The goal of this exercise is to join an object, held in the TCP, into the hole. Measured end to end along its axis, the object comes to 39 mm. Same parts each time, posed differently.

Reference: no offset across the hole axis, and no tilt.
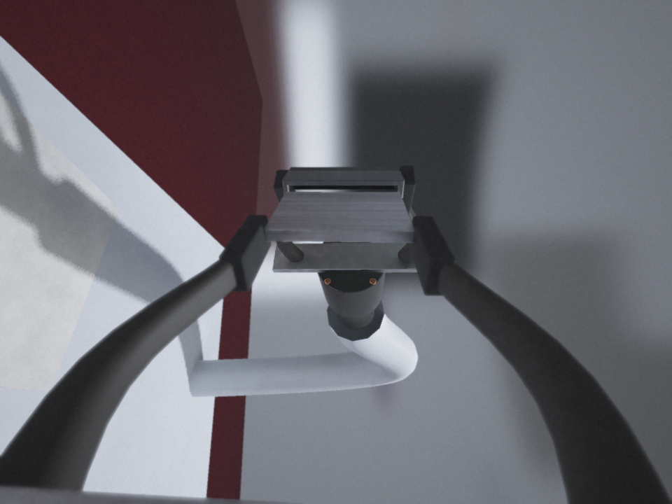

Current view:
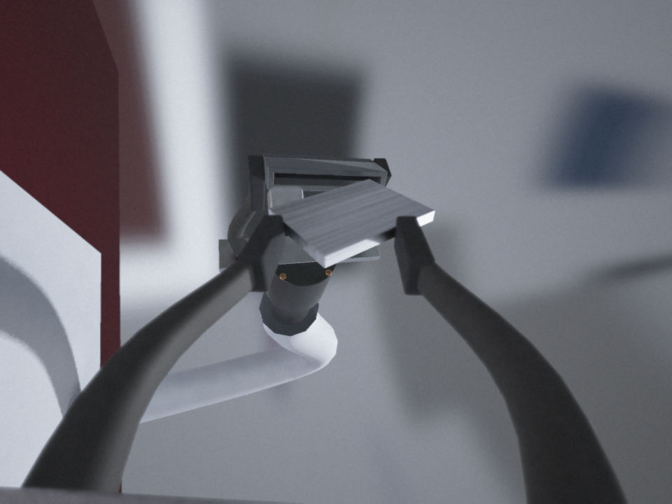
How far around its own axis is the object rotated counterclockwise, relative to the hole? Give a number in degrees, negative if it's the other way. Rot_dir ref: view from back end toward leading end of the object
8
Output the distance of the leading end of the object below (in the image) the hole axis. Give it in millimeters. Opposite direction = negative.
2.2
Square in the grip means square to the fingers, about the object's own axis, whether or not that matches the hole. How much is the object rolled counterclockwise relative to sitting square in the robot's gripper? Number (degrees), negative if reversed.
-2
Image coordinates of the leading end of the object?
[323, 197]
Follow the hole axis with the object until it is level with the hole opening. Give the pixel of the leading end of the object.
[316, 186]
